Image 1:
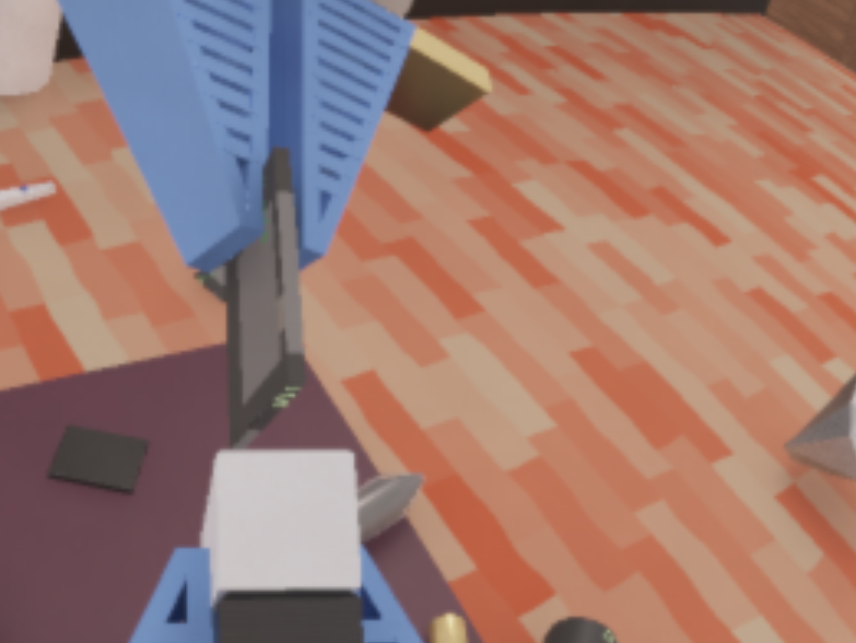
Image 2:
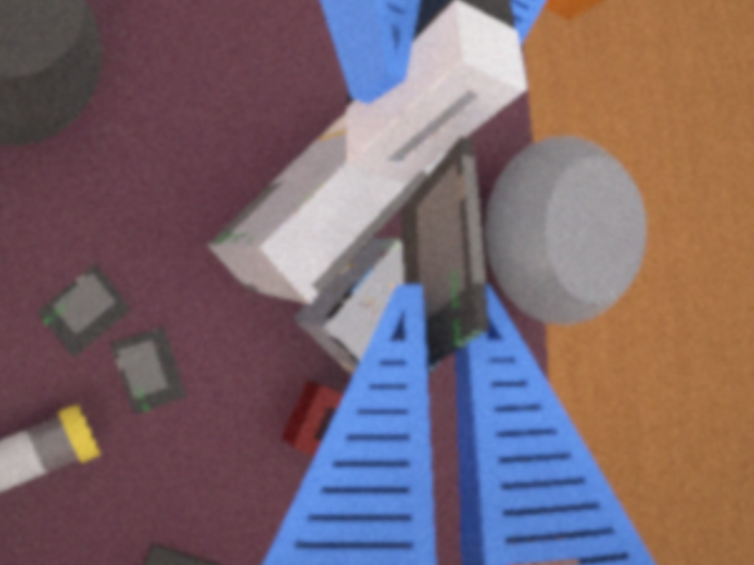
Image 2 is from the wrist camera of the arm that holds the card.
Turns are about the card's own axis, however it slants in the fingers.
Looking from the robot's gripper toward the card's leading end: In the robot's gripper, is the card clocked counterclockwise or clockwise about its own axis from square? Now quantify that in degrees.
20° clockwise
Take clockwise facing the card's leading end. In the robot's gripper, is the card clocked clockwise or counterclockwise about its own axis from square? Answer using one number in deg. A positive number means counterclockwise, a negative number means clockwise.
20
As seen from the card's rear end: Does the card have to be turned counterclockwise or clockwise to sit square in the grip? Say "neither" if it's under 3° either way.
Counterclockwise
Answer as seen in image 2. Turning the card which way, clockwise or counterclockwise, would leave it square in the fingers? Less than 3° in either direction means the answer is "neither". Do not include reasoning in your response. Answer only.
Counterclockwise
